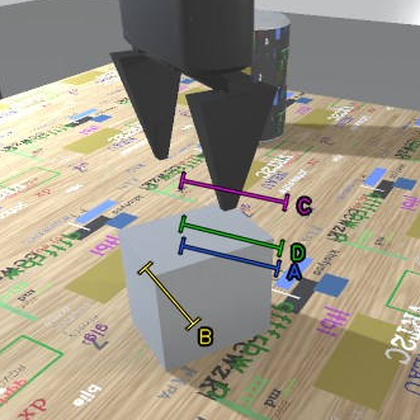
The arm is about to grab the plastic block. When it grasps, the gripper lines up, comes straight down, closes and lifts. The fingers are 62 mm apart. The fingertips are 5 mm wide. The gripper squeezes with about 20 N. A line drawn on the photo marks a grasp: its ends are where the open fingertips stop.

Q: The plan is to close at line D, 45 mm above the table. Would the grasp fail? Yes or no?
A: Yes
